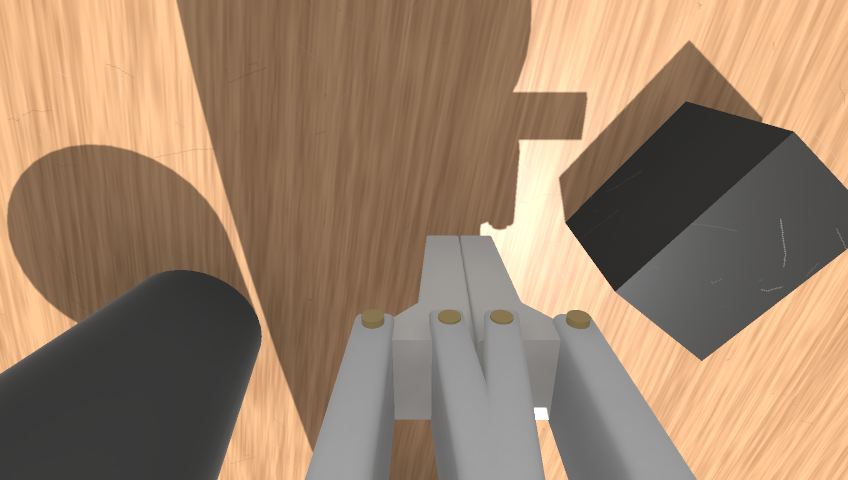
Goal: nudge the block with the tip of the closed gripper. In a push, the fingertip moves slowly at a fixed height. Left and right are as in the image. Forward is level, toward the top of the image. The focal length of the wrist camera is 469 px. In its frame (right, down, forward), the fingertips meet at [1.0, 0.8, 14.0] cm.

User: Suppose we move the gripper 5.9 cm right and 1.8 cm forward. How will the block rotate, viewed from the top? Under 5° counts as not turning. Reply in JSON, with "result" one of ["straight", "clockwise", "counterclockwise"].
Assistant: {"result": "straight"}

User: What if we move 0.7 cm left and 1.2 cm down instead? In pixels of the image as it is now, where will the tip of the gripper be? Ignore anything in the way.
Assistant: [432, 250]

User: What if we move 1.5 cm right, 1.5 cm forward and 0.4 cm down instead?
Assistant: [509, 215]

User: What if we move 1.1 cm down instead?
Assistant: [455, 250]
